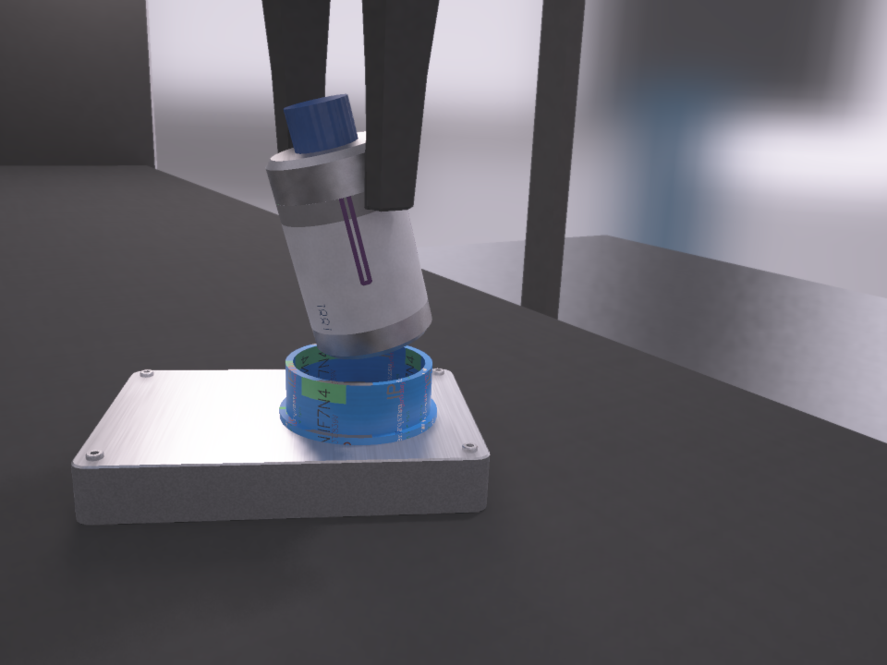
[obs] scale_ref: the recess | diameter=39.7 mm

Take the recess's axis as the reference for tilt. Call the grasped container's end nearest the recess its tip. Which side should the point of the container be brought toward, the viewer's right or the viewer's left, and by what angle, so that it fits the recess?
The viewer's left, 15°
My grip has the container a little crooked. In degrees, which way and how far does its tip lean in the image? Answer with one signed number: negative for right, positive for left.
-15°
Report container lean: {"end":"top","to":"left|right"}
{"end":"top","to":"left"}
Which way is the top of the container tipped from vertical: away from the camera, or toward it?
toward
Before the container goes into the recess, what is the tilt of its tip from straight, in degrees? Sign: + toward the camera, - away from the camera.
-5°
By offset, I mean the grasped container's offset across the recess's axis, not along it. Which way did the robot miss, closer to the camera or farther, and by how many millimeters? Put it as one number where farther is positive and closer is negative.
+3.1 mm
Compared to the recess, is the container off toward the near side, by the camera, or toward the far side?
Toward the far side, 3.1 mm.
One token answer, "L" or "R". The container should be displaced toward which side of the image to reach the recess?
L
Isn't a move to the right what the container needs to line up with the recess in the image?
No
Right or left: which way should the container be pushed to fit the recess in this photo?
It should be pushed to the left.
